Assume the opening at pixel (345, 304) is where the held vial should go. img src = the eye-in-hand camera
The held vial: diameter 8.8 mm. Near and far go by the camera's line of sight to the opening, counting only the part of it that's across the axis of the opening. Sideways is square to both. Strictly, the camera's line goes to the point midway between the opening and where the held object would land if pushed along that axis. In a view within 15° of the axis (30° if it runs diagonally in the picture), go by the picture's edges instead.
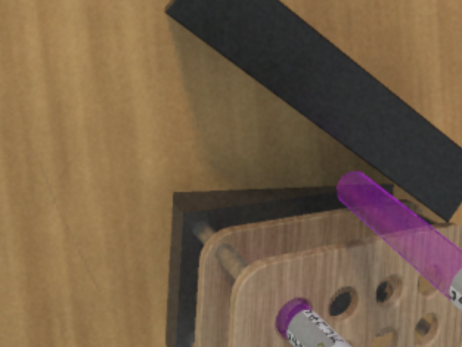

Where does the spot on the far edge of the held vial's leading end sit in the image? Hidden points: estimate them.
[360, 193]

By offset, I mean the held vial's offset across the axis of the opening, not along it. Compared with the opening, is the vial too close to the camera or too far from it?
Too close

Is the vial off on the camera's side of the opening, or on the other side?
the camera's side

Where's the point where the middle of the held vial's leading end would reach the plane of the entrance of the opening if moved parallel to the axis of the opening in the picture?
[337, 179]

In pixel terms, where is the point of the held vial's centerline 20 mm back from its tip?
[391, 220]

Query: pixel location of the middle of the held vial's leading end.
[350, 186]

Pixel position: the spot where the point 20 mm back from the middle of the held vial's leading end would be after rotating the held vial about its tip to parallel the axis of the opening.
[396, 210]

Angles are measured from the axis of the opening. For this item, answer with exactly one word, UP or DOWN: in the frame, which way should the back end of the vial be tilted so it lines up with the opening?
UP

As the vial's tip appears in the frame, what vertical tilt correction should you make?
Tip tilted down

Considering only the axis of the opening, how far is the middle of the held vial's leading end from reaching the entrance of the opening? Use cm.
0.65 cm

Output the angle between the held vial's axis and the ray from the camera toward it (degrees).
38
